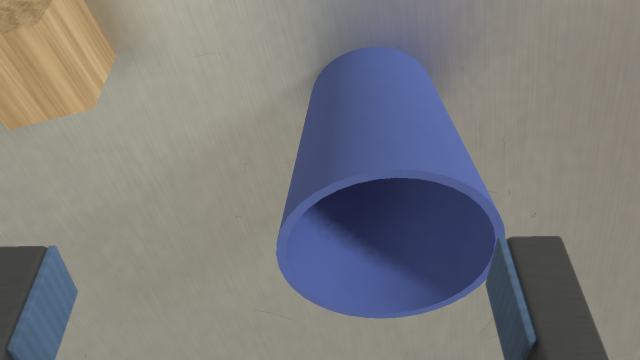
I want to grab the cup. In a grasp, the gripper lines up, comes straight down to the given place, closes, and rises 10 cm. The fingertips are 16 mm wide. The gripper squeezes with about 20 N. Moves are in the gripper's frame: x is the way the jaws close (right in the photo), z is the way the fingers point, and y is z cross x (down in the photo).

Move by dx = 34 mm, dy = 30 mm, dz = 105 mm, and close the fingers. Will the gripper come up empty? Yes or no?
Yes
